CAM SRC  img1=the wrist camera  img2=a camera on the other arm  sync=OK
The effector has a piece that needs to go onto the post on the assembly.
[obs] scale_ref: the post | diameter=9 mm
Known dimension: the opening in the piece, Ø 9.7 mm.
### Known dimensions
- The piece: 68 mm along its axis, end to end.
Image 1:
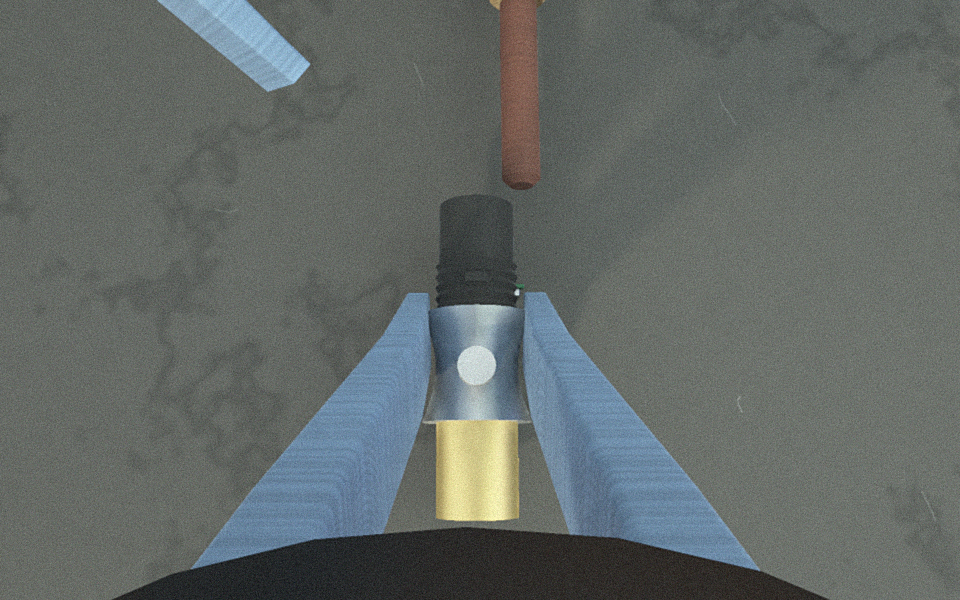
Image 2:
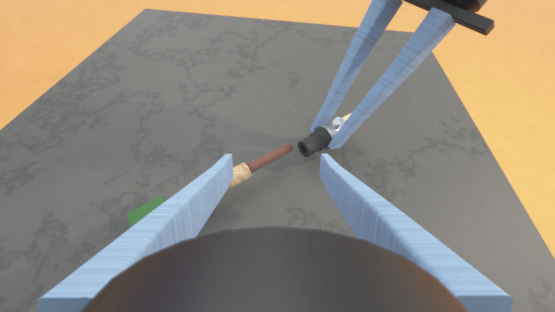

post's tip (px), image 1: x=521, y=186
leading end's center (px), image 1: x=476, y=206
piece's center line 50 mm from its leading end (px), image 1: x=477, y=429
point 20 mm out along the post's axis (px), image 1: x=522, y=270
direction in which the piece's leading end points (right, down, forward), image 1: [0.00, -0.98, 0.21]
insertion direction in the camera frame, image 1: [-0.01, -0.98, 0.20]
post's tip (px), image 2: x=291, y=145
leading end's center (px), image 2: x=303, y=149
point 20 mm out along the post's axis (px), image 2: x=307, y=136
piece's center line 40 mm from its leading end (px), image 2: x=334, y=131
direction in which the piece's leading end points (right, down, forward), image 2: [-0.81, 0.45, -0.37]
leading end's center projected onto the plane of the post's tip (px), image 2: x=298, y=152
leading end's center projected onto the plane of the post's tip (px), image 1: x=476, y=184
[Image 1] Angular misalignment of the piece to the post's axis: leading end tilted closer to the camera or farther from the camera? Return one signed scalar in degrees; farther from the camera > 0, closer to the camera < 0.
0
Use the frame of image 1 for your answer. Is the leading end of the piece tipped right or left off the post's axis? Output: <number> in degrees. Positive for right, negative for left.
0
